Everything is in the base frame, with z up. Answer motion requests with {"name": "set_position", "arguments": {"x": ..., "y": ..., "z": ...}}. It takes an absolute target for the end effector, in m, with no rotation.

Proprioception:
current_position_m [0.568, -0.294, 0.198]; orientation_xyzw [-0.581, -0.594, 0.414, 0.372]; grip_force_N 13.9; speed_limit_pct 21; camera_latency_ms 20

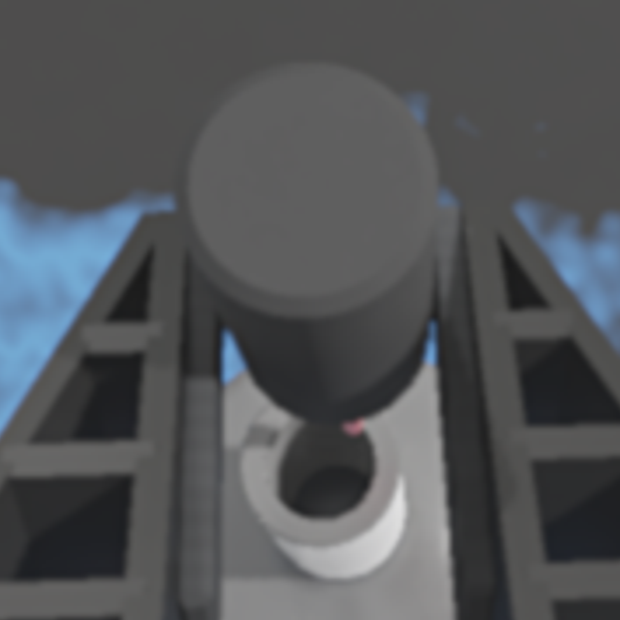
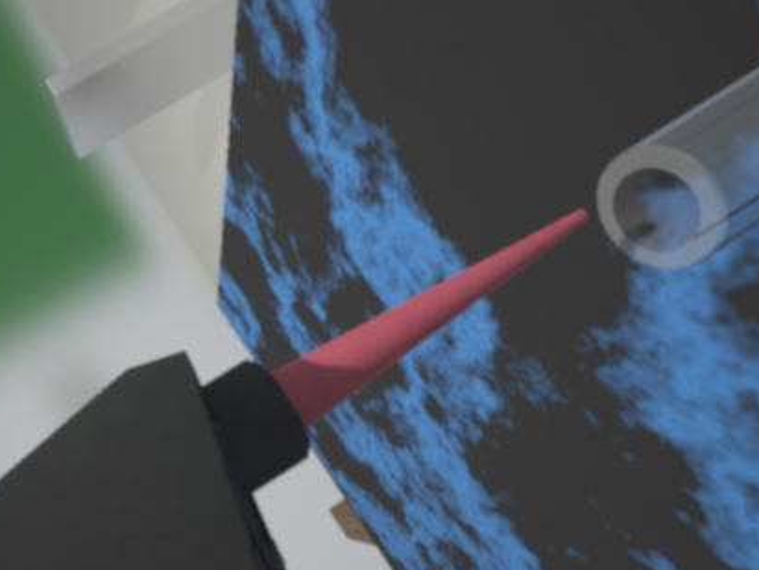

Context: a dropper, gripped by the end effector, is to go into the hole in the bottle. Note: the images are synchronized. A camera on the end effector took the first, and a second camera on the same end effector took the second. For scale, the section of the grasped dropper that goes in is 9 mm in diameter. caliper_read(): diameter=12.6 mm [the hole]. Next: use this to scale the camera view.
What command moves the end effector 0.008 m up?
{"name": "set_position", "arguments": {"x": 0.568, "y": -0.294, "z": 0.206}}
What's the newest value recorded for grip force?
13.9 N
